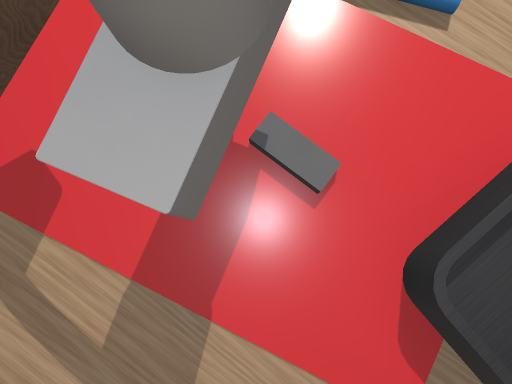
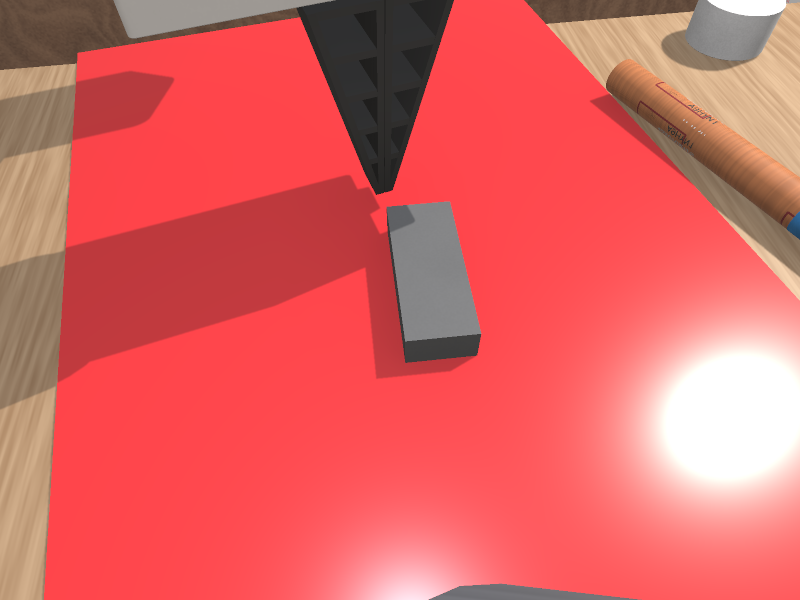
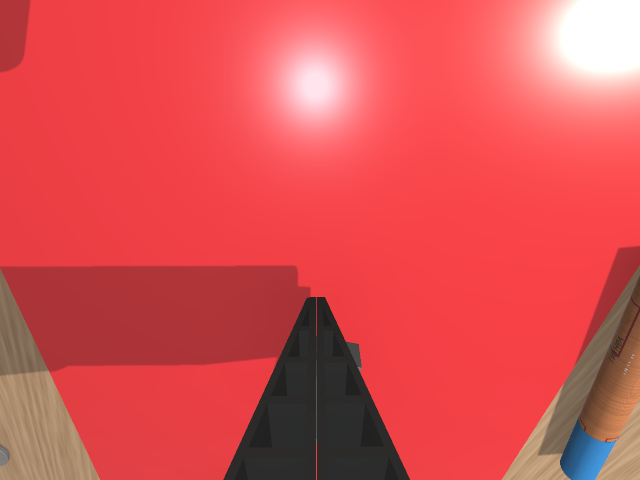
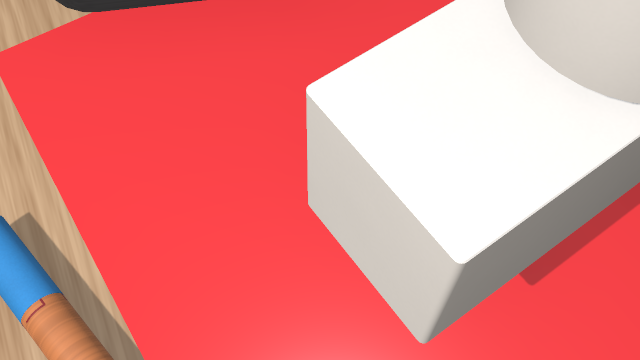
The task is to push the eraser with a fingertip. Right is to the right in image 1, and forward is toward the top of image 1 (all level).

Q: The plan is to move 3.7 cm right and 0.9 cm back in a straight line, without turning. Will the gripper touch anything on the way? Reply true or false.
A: true
